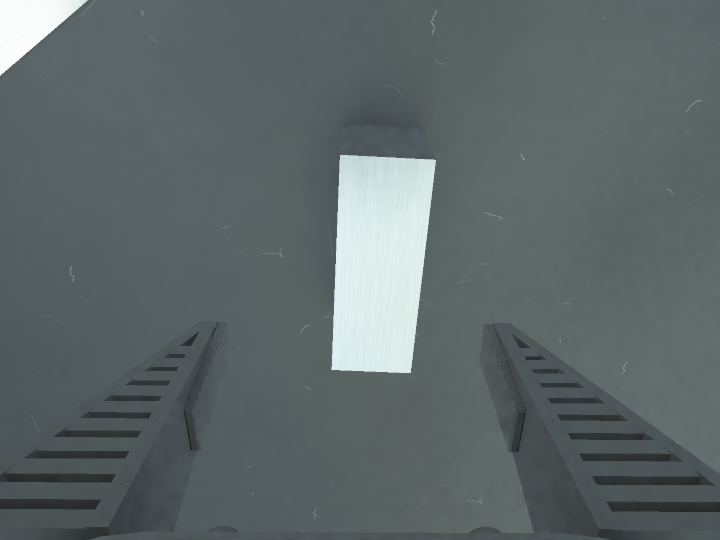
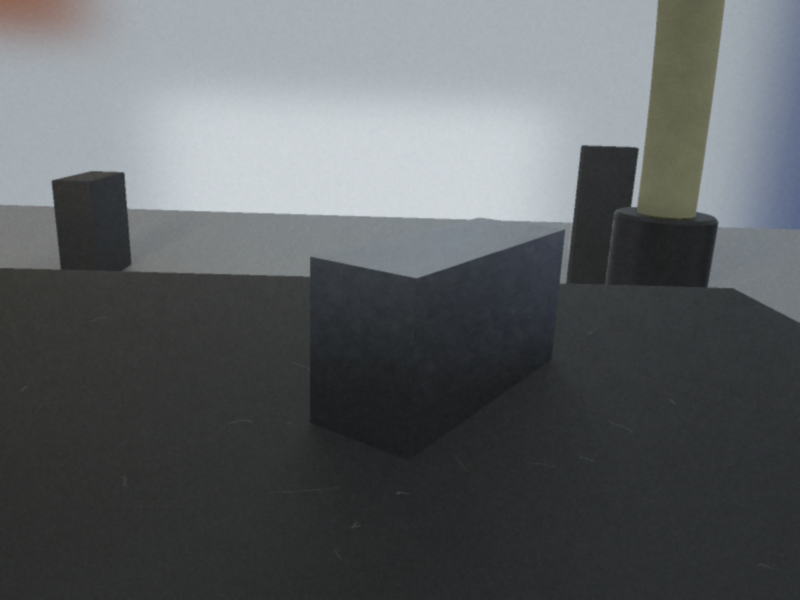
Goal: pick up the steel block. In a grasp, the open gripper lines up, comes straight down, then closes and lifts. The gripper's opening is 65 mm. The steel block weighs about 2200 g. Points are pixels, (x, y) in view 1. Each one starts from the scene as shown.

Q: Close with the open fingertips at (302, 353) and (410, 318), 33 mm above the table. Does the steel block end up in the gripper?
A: No.

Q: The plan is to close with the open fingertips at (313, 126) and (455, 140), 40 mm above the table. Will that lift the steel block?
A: No
